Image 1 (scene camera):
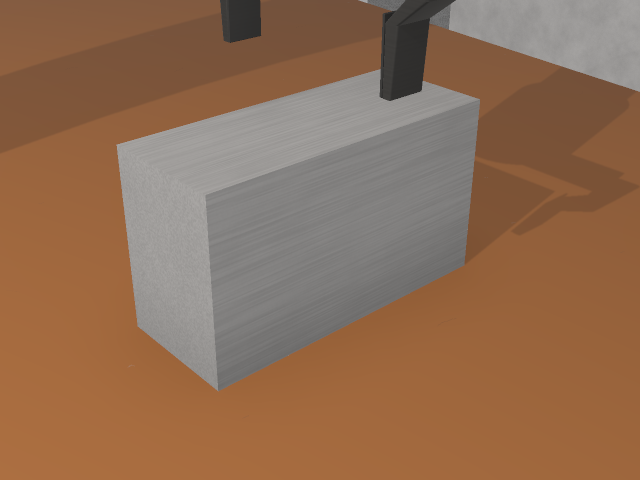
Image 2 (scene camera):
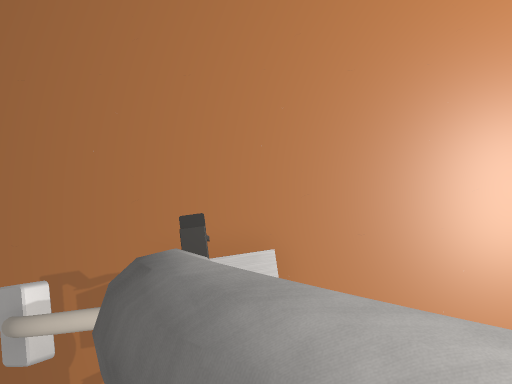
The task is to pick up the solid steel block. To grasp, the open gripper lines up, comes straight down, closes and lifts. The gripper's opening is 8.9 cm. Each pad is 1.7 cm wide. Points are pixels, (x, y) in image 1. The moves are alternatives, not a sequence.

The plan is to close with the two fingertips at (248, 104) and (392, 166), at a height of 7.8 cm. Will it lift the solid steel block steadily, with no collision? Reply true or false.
false

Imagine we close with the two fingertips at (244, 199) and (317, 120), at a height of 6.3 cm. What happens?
A finger hits the solid steel block on the way in.

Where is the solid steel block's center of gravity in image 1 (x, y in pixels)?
(310, 211)
